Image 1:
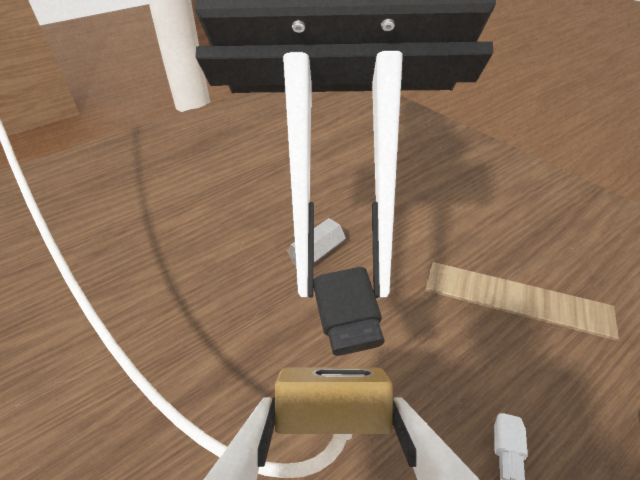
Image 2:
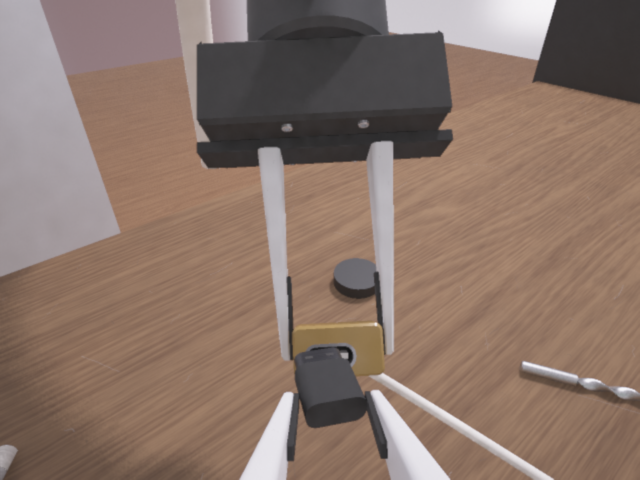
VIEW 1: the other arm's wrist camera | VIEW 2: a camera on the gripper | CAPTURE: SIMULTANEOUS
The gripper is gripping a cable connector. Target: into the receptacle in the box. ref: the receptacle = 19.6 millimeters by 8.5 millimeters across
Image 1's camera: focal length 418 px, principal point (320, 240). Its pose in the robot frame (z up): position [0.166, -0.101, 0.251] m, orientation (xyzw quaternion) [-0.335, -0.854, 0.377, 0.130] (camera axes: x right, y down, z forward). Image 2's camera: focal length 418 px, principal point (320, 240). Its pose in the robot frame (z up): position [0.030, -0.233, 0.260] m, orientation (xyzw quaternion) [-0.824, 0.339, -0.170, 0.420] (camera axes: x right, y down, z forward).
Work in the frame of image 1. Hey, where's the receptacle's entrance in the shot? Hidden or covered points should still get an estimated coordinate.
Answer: (343, 372)

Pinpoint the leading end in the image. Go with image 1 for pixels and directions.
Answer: (358, 347)

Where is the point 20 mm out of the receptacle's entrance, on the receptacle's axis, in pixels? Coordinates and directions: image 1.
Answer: (342, 315)

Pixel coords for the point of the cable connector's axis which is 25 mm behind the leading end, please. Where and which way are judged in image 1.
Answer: (342, 286)

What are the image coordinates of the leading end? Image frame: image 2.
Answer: (317, 357)

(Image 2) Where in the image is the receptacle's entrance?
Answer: (330, 356)

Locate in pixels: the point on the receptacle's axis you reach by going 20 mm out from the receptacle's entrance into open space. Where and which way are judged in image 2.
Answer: (331, 365)

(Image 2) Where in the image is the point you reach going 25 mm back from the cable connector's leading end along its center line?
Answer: (333, 404)

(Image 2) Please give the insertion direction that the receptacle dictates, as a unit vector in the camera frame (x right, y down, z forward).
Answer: [-0.01, 0.12, 0.99]

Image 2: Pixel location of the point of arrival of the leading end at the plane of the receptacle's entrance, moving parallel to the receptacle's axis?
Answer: (317, 353)

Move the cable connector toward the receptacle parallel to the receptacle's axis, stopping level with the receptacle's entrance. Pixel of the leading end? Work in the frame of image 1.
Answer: (359, 373)

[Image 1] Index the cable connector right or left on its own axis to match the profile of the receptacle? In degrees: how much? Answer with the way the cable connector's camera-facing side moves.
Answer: 0°

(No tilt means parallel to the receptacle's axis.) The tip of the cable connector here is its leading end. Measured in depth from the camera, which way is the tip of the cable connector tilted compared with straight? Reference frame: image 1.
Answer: Toward the camera

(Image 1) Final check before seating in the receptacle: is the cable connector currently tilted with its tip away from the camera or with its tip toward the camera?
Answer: It is tilted with its tip 31° toward the camera.

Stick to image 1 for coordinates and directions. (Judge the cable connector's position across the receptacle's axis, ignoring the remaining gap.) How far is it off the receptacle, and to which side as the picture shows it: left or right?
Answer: 5.6 mm to the right

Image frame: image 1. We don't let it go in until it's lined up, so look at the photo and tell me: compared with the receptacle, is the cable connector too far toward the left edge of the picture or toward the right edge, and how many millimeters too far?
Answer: Toward the right edge, 5.6 mm

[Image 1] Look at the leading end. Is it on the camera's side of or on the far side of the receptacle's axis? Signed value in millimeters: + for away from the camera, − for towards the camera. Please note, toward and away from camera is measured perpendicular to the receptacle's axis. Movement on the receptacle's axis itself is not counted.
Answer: -1.1

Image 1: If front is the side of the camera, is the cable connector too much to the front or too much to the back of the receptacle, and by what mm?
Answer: Too much to the front, 1.1 mm.

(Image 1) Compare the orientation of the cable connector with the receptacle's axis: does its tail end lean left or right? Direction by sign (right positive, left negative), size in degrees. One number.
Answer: -14

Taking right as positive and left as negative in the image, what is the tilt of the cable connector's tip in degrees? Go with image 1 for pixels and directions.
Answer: 14°
